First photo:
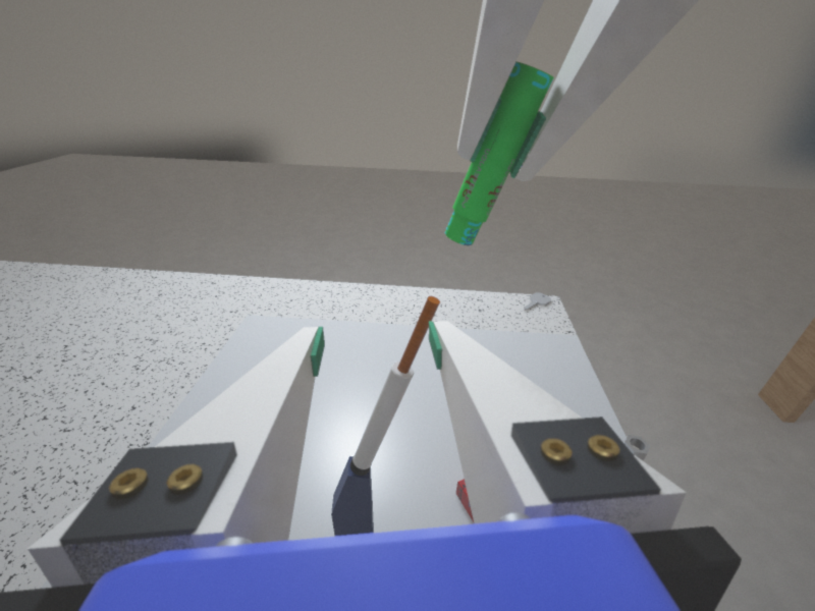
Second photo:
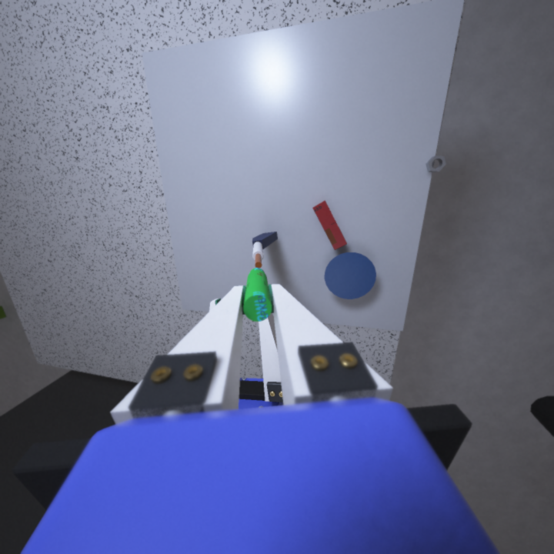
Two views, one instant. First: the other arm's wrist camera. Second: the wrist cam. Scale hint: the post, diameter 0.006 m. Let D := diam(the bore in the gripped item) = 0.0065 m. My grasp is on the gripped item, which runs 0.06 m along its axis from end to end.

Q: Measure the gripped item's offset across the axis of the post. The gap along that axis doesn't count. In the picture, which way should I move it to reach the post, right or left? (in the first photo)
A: right
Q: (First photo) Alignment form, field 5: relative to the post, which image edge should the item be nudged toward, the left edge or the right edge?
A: Right edge
